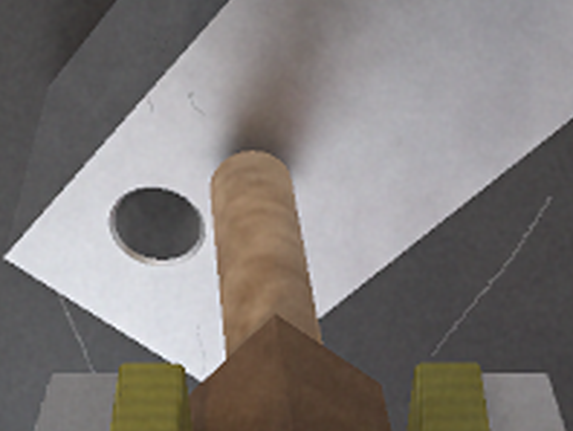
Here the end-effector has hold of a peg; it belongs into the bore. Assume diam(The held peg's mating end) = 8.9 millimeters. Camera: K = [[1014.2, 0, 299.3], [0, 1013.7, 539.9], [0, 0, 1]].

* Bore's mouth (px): x=157, y=228
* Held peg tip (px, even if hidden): x=250, y=182
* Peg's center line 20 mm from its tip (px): x=267, y=301
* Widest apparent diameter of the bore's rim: 88 px
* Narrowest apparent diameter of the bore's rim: 70 px
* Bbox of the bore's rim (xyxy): [113, 191, 200, 262]
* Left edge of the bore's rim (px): x=113, y=222
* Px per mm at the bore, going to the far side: 7.3
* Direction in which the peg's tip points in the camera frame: [-0.11, -0.78, 0.61]
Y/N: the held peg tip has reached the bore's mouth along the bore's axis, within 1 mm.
Yes
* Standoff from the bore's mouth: 0.5 mm
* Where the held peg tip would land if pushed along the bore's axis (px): x=250, y=179
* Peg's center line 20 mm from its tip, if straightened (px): x=244, y=309
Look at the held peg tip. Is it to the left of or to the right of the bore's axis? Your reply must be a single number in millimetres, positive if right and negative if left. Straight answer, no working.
9.6
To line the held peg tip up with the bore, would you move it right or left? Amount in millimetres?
Left, 9.6 mm
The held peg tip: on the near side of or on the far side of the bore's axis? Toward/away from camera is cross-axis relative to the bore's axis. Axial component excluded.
Near side
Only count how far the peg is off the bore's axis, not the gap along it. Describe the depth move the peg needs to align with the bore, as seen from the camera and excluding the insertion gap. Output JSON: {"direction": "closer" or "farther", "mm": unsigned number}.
{"direction": "farther", "mm": 7.8}
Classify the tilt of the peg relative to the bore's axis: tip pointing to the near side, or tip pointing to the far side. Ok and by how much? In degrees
Far side, 3 degrees
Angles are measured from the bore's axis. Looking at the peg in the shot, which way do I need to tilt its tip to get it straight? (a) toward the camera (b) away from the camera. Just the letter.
a
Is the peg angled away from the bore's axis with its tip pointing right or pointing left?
Left
